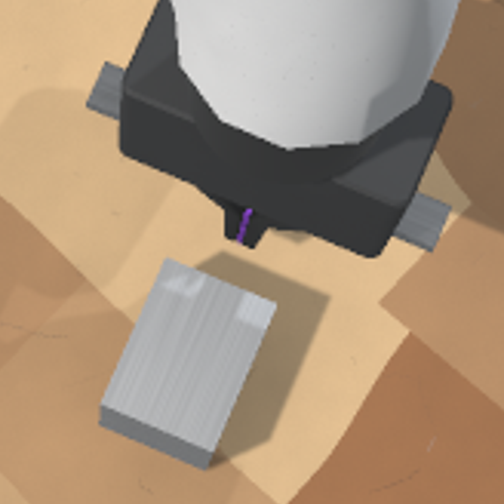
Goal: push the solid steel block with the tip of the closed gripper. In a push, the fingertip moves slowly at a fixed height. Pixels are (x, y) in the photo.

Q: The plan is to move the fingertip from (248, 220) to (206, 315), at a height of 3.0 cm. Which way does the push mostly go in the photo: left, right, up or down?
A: down

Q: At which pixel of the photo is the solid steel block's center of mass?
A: (186, 366)

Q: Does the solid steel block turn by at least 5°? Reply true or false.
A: false
